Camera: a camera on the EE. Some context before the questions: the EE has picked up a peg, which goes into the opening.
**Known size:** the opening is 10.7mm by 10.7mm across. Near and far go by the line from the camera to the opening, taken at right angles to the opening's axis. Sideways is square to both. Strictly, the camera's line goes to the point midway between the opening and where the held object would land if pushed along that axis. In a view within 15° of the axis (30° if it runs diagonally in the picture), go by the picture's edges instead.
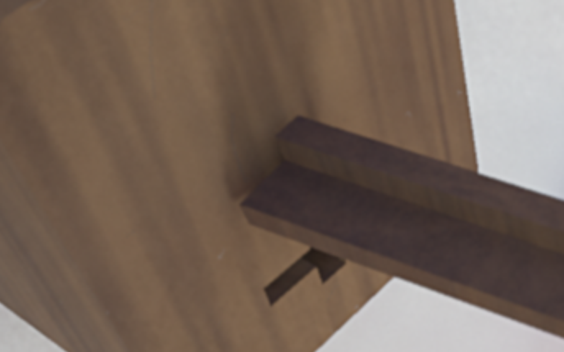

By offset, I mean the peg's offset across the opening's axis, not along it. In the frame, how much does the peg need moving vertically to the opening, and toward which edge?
6.5 mm, toward the bottom edge
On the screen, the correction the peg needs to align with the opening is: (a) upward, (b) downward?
(b) downward
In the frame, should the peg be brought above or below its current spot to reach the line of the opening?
Below
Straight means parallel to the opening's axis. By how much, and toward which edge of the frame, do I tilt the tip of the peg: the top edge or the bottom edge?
8.4° toward the top edge
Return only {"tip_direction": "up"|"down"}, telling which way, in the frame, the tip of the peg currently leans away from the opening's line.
{"tip_direction": "down"}
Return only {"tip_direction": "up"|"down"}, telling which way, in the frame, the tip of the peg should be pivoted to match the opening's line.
{"tip_direction": "up"}
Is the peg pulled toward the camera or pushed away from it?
pulled
